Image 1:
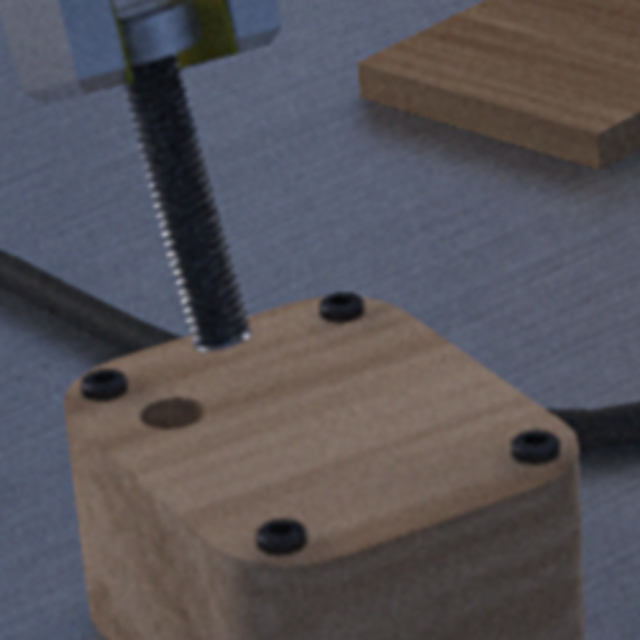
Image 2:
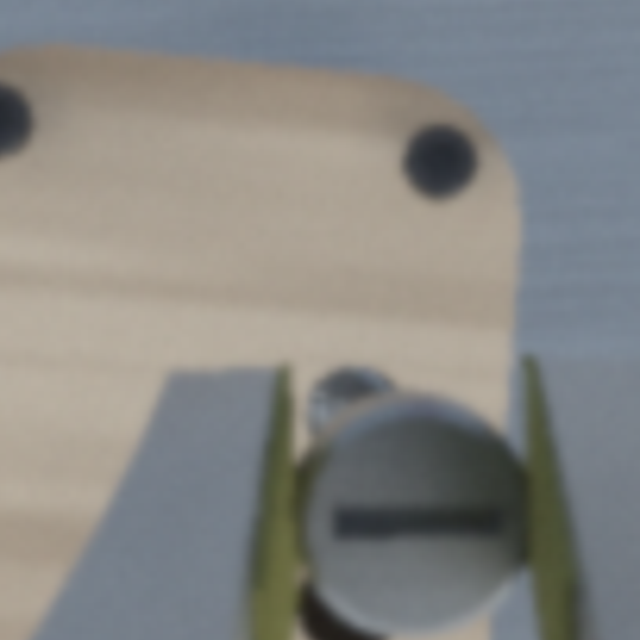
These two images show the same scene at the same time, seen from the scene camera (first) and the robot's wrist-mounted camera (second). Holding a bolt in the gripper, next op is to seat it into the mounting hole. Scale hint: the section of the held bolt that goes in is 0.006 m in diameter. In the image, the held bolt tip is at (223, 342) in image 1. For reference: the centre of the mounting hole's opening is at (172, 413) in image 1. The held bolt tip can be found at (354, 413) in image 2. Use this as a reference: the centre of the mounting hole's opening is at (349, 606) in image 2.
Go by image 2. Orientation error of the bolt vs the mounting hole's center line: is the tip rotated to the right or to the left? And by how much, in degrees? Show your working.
Tip at (354, 413)
30 mm back along its center line: (409, 508)
If it were straight, that would be at (386, 347)
The difference has a component of 24.7 px to the right
At about 20.93 px/mm, that's 24.7 / 20.93 = 1.2 mm
Its rear end leans asin(1.2 / 30) = 2° that way, so its tip points to the left
Answer: Left, 2°

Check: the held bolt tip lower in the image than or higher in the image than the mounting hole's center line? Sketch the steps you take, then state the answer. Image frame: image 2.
Tip at (354, 413), mounting hole at (349, 606)
Gap along the axis ≈ 12.3 mm
Pushed straight in, it lands at (344, 433)
Its miss has a component of 173.0 px toward the top of the picture
Scale that way ≈ 15.78 px/mm
Offset = 173.0 / 15.78 = 11.0 mm
Answer: Higher

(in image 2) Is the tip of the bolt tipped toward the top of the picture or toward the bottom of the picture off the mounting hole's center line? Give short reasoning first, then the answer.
Tip at (354, 413)
30 mm back along its center line: (409, 508)
If it were straight, that would be at (386, 347)
The difference has a component of 158.6 px toward the bottom of the picture
At about 20.66 px/mm, that's 158.6 / 20.66 = 7.7 mm
Its rear end leans asin(7.7 / 30) = 15° that way, so its tip points toward the top of the picture
Answer: Up
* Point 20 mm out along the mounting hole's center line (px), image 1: (153, 234)
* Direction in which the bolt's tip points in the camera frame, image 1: [0.26, 0.92, 0.31]
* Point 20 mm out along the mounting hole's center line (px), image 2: (367, 594)
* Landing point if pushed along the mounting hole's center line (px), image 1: (234, 452)
